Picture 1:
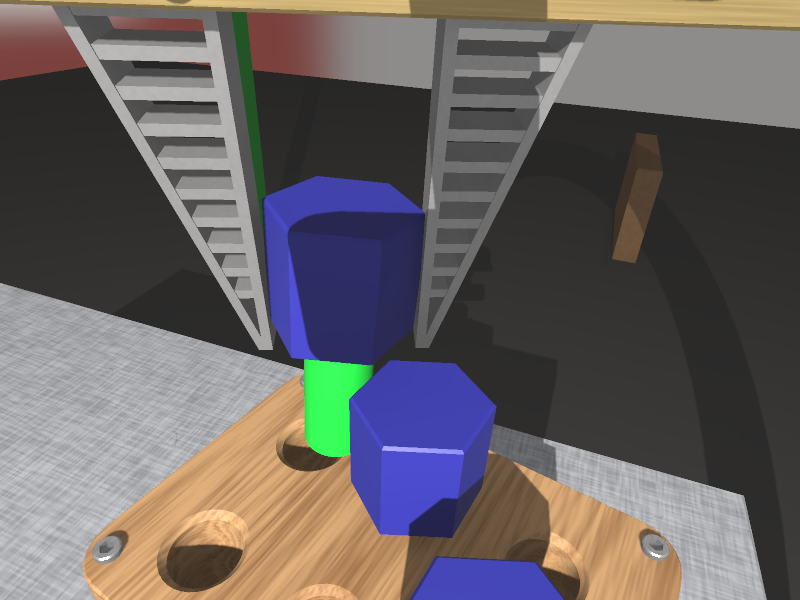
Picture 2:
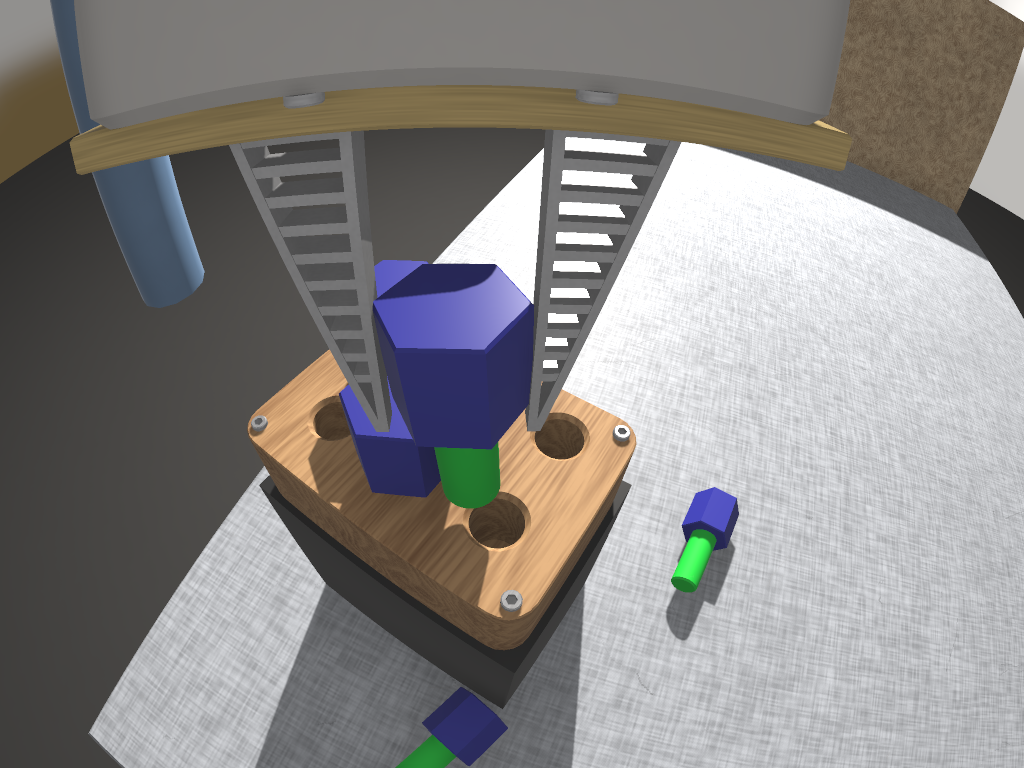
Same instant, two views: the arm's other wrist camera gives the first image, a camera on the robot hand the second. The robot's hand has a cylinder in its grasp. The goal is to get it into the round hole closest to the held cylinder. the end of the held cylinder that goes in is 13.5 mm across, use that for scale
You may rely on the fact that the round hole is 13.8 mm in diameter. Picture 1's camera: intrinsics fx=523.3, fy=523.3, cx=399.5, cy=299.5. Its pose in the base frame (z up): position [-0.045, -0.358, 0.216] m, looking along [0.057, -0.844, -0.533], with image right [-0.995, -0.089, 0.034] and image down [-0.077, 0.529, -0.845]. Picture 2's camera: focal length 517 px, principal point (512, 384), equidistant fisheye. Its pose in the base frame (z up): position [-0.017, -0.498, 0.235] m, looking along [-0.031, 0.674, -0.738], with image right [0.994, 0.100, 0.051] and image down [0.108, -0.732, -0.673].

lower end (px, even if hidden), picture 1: (336, 434)
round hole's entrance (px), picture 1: (312, 442)
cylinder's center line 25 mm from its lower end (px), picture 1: (340, 343)
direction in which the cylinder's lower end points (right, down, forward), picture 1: [-0.09, 0.83, 0.55]
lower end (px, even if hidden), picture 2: (471, 485)
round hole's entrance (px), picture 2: (497, 520)
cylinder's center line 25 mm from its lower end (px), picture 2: (463, 416)
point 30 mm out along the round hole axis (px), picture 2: (501, 449)
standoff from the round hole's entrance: 7.9 mm
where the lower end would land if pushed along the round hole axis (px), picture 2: (472, 502)
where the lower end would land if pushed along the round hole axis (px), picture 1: (337, 459)
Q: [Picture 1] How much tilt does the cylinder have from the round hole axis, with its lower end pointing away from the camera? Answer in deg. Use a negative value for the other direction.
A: 2
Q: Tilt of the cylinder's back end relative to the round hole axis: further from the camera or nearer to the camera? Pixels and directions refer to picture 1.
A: nearer
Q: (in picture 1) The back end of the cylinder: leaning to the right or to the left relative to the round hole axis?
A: right
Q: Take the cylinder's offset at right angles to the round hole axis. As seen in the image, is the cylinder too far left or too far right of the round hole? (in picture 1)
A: Too far right
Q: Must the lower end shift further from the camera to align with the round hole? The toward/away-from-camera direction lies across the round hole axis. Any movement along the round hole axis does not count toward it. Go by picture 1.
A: yes
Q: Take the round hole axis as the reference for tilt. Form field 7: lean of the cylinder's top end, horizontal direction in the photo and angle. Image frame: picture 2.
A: Left, 3°
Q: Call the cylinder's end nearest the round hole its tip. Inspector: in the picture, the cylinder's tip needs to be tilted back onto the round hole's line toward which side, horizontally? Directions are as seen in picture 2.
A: Left
